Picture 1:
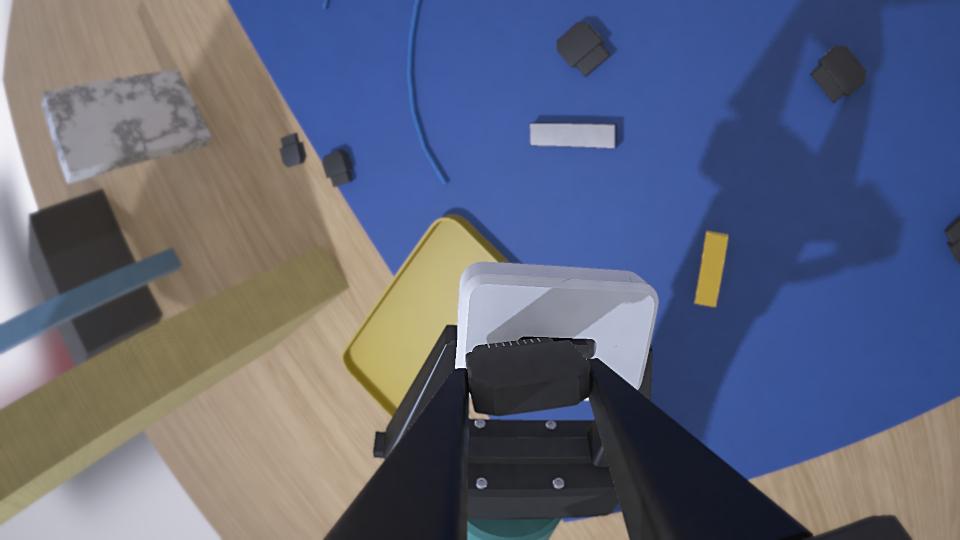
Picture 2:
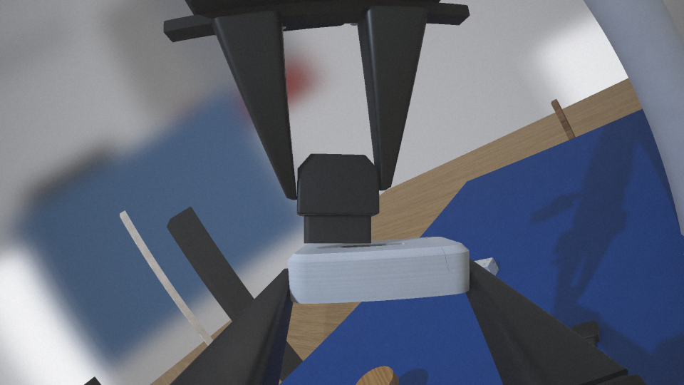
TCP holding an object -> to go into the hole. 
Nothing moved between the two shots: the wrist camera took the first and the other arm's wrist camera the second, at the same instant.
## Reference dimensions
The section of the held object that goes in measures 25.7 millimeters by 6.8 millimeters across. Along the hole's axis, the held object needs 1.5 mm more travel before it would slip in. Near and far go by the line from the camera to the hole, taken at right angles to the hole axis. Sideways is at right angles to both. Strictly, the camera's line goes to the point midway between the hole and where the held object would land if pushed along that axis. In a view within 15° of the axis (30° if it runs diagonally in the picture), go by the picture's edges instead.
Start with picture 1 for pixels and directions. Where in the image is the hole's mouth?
[557, 348]
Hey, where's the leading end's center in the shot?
[513, 351]
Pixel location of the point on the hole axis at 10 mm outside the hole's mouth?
[563, 362]
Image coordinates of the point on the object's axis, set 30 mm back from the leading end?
[534, 390]
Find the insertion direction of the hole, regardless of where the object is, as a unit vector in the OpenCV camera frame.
[-0.06, -0.30, 0.95]
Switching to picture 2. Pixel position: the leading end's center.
[337, 243]
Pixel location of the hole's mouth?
[374, 245]
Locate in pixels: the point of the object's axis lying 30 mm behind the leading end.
[337, 166]
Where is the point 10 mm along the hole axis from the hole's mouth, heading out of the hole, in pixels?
[373, 219]
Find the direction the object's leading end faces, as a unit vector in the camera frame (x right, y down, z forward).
[0.00, 0.99, -0.13]
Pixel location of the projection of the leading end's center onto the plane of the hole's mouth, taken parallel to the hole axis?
[337, 247]
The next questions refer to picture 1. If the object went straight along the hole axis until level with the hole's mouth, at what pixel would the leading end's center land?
[512, 349]
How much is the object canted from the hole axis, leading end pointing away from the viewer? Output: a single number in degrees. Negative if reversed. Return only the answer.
+4
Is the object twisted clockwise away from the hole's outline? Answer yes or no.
No
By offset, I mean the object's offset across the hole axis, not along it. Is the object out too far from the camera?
No
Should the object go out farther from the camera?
Yes
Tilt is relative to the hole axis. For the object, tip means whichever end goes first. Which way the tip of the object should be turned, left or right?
It should be turned to the right.
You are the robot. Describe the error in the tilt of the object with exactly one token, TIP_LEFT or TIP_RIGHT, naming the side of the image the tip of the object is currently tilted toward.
TIP_LEFT
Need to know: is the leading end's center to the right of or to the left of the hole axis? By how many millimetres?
Left, 13.0 mm
